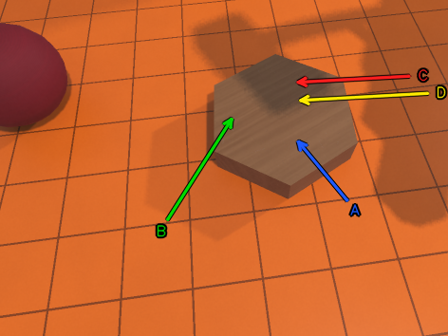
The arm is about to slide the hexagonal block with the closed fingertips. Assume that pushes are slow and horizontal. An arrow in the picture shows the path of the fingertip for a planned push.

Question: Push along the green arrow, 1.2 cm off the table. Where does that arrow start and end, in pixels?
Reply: From [167, 219] to [231, 119]

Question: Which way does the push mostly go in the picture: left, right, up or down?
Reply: up

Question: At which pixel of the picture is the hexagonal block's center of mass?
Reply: [281, 121]

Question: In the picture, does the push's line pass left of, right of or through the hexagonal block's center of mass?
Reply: Left of it

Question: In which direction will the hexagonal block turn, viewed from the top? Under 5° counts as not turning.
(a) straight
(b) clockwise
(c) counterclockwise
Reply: b
